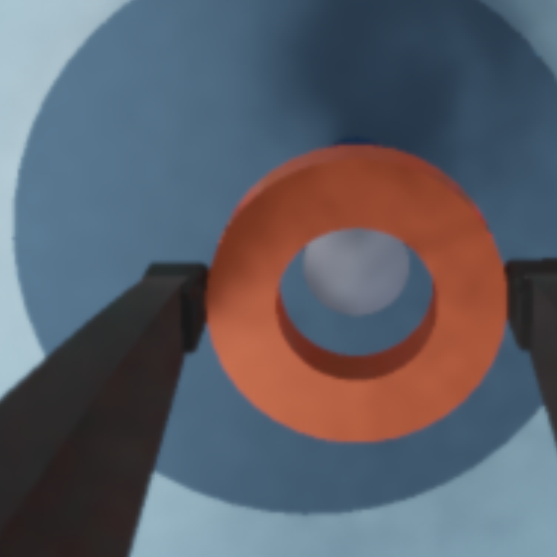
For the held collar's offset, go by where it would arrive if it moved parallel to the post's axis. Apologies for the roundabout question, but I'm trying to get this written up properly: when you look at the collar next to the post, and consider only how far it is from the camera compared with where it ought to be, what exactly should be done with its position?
Move it closer to the camera

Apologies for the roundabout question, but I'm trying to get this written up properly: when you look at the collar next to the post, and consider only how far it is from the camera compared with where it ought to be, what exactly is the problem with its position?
It's too far from the camera

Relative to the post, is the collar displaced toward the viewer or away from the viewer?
Away from the viewer
